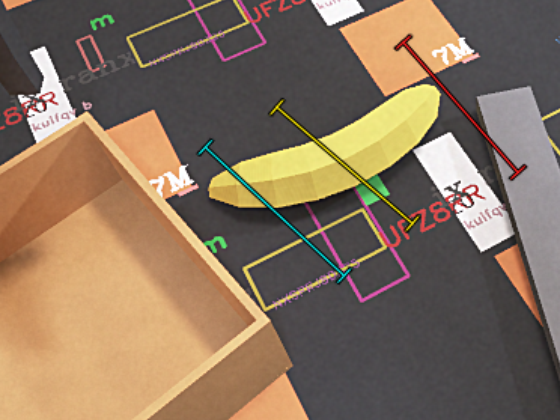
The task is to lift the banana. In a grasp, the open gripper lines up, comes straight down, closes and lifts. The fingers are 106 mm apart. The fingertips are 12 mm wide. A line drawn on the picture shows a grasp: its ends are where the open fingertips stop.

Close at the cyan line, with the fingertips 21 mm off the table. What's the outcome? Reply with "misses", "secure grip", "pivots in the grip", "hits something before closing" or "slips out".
slips out
